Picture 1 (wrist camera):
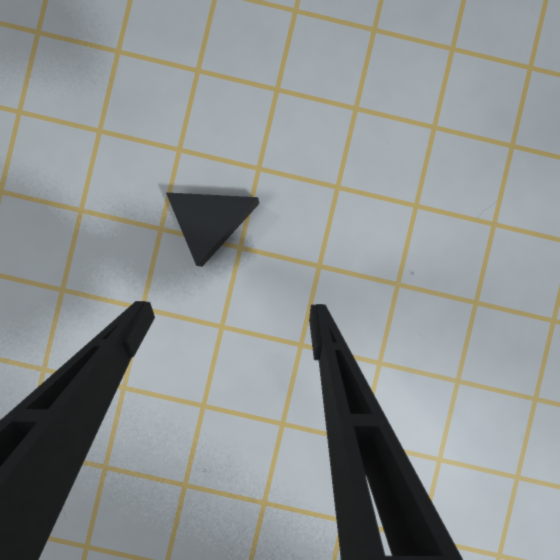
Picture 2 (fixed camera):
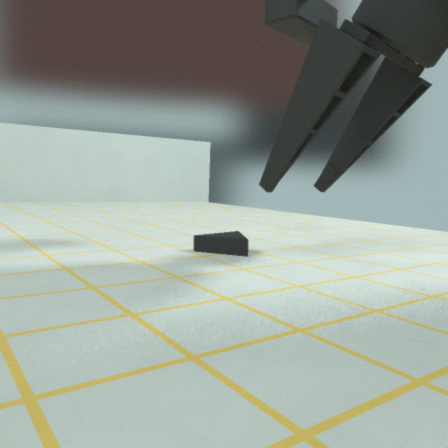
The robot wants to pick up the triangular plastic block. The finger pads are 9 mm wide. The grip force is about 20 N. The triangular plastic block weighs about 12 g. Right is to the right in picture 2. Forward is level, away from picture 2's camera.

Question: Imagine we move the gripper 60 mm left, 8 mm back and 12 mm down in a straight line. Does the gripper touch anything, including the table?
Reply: No.
